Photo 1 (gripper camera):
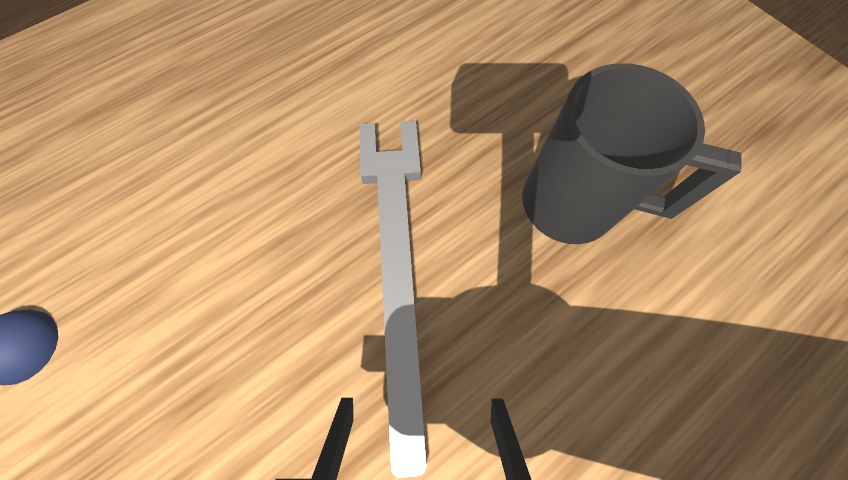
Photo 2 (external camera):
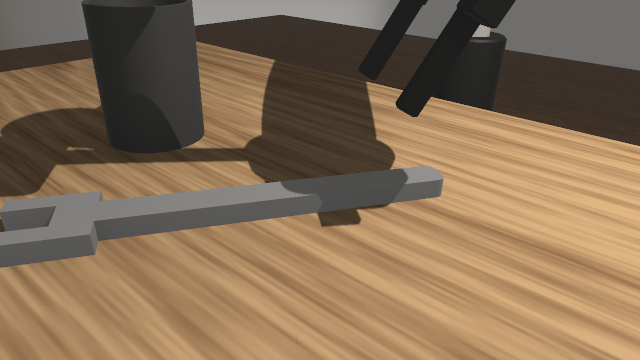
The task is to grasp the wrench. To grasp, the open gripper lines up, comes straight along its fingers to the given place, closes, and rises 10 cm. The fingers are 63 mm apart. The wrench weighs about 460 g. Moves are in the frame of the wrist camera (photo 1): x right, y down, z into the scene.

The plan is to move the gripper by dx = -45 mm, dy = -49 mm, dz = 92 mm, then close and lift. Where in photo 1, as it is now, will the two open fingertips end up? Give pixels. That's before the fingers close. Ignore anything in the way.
[312, 281] and [403, 281]

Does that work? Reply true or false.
false

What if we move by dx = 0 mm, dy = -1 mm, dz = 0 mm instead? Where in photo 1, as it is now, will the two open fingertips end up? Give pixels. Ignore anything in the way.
[353, 405] and [490, 406]
